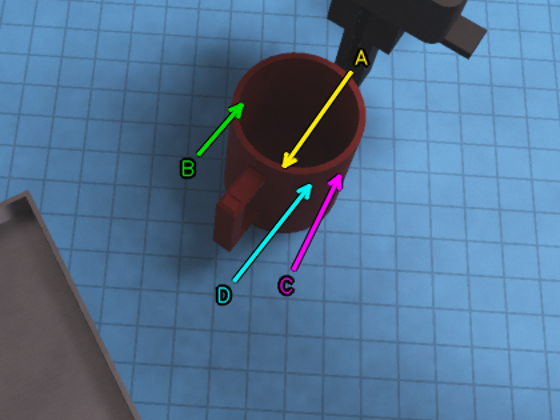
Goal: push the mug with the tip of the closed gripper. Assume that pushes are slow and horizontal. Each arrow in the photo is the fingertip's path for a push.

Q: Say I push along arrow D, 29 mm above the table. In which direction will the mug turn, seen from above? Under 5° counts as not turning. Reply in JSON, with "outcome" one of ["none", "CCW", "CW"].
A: {"outcome": "CCW"}
